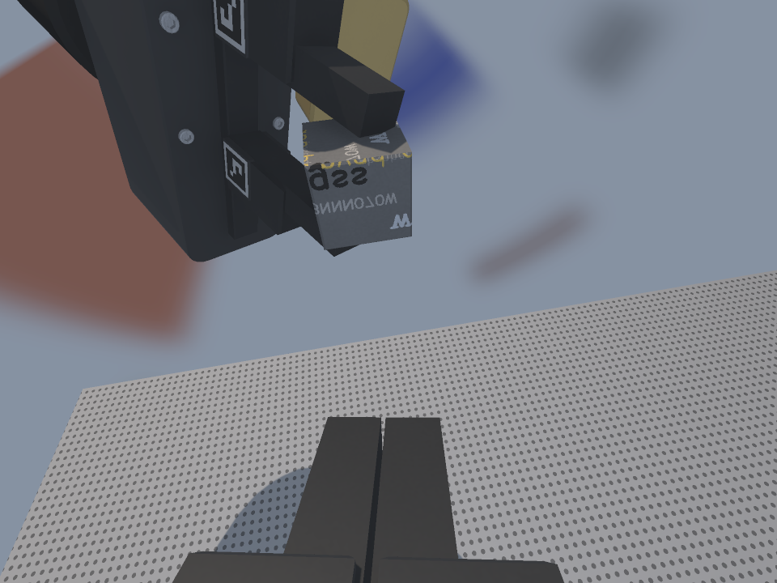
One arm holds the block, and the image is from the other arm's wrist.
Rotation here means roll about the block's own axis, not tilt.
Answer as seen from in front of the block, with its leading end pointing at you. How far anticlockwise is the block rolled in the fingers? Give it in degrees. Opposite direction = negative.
+18
